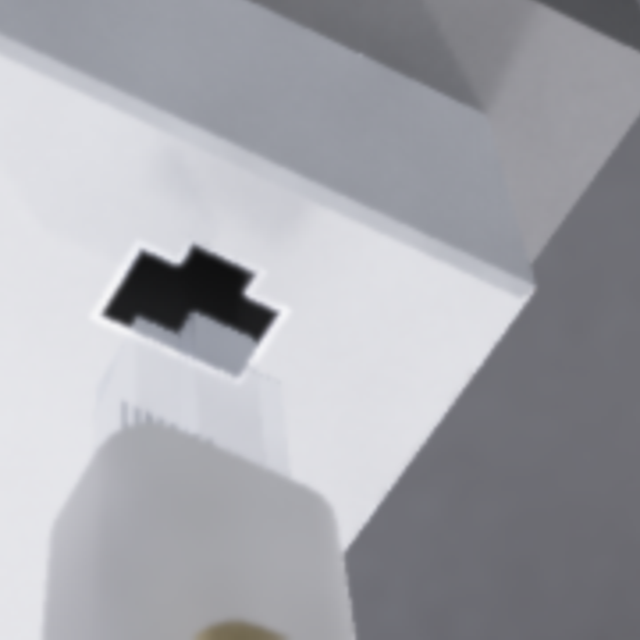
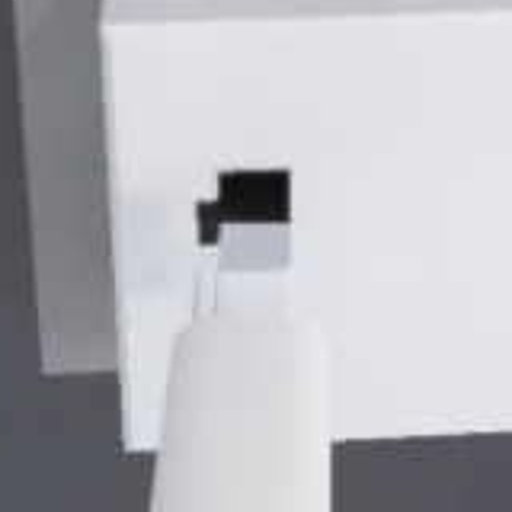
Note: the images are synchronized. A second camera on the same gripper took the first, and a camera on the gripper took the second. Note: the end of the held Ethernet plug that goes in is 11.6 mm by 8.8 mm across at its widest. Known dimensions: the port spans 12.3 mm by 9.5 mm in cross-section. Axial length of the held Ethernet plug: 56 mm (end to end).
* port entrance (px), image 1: (189, 313)
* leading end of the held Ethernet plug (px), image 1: (188, 382)
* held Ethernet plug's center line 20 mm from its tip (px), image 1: (194, 585)
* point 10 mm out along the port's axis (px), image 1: (188, 402)
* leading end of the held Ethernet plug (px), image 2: (257, 273)
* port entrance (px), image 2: (254, 220)
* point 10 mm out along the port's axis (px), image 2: (257, 288)
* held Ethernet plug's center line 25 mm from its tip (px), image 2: (245, 483)
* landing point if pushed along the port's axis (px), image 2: (255, 221)
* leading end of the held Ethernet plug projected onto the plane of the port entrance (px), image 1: (189, 313)

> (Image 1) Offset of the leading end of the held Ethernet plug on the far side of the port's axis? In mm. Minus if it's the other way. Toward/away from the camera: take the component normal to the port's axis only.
0.0

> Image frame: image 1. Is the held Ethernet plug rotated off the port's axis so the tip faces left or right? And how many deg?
left, 2 degrees

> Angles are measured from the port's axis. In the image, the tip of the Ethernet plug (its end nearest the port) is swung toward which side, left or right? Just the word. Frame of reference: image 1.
left

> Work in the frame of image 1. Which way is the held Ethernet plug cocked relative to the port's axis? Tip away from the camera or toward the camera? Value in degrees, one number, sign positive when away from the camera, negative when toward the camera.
3

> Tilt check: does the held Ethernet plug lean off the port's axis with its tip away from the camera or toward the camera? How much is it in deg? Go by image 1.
away, 3 degrees

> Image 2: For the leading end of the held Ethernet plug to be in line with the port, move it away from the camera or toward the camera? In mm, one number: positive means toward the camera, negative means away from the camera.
0.0
